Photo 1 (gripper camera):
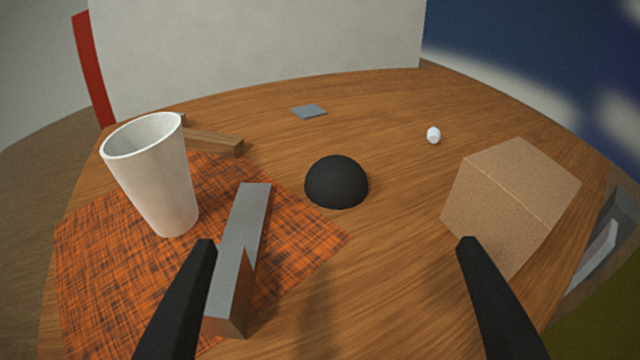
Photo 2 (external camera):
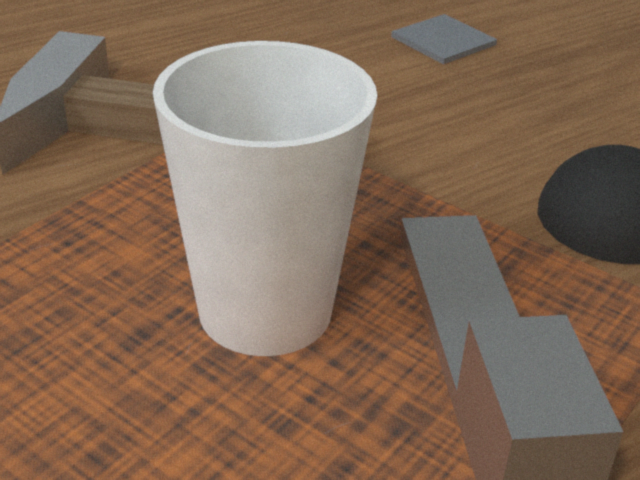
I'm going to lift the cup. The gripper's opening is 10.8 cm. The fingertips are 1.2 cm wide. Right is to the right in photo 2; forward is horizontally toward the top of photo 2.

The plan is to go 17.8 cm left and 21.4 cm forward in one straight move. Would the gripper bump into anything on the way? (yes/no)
yes
